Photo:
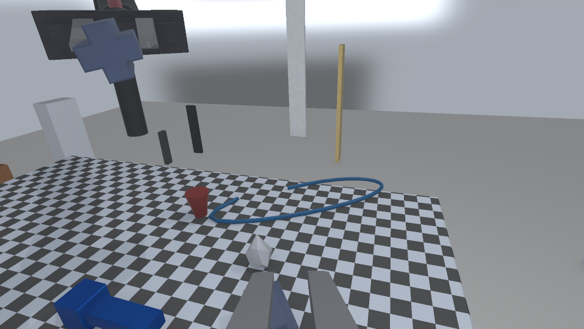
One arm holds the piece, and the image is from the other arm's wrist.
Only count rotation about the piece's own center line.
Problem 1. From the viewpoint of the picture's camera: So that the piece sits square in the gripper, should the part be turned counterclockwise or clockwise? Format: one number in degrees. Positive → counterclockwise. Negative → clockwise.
-10
